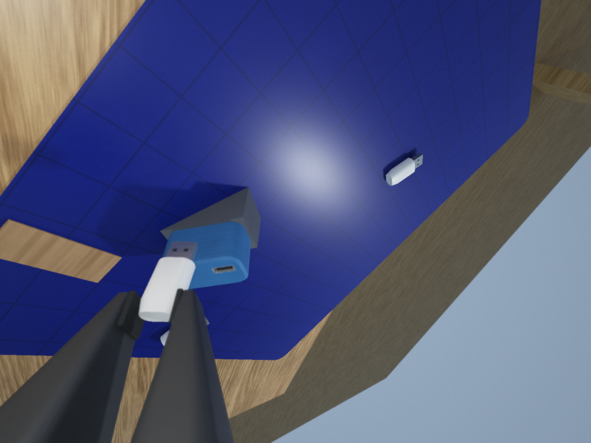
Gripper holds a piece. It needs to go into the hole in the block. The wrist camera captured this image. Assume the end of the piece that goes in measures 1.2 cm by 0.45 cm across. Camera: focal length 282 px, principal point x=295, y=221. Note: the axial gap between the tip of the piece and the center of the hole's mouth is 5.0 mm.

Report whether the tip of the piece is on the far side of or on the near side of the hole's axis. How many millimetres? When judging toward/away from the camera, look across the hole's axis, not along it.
25 mm to the near side

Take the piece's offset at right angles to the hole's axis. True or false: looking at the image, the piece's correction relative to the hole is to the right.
True

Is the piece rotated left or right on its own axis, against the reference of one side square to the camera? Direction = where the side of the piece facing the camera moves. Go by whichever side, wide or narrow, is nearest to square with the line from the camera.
Left

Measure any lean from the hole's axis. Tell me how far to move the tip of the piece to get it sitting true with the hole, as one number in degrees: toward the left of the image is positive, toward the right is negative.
4.7°

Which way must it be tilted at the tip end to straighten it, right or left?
left

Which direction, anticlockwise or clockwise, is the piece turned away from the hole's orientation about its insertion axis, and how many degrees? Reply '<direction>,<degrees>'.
clockwise,10.6

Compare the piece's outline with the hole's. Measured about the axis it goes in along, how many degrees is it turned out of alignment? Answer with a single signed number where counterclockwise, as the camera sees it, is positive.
-10.6 degrees
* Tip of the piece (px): x=185, y=244
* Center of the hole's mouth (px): x=223, y=269
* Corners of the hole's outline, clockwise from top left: x=211, y=268, x=232, y=265, x=235, y=270, x=215, y=273
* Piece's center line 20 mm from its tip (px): x=171, y=277
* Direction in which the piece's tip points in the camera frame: [0.02, -0.69, 0.72]
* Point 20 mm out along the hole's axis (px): x=219, y=300
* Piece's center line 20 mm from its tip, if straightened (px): x=175, y=279
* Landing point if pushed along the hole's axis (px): x=187, y=236
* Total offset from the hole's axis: 34 mm
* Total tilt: 5.1°
